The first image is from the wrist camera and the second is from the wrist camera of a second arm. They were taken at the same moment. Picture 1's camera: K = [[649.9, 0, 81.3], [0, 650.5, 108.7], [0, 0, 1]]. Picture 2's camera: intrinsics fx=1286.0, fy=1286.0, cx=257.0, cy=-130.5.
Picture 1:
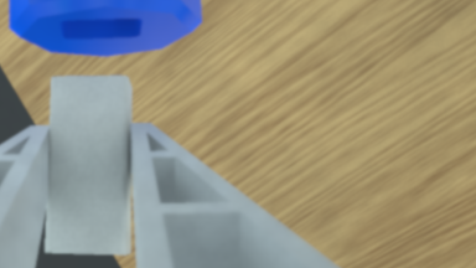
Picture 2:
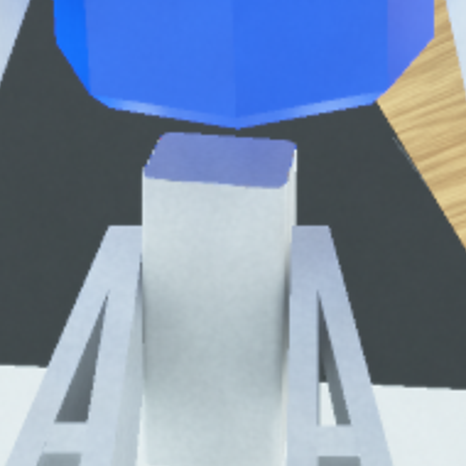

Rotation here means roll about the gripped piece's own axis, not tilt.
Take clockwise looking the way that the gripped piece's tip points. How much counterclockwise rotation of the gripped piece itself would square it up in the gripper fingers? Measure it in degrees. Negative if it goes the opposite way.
-5
